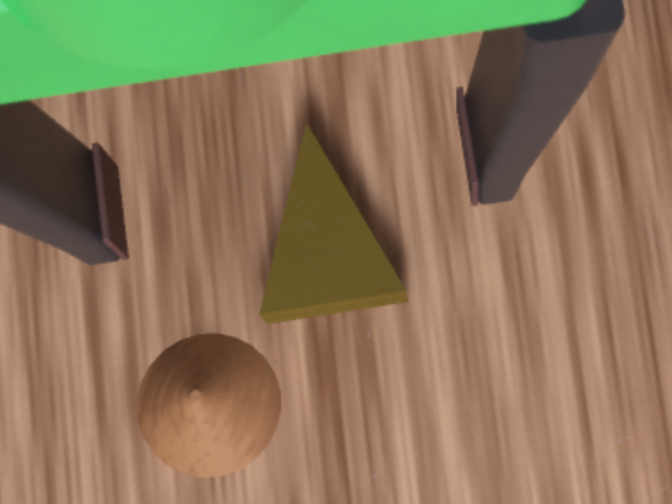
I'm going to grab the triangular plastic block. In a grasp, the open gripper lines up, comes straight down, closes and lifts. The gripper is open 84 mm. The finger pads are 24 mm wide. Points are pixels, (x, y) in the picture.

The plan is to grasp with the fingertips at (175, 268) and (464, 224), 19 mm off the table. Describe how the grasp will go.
A finger catches its edge, and pushes it aside.
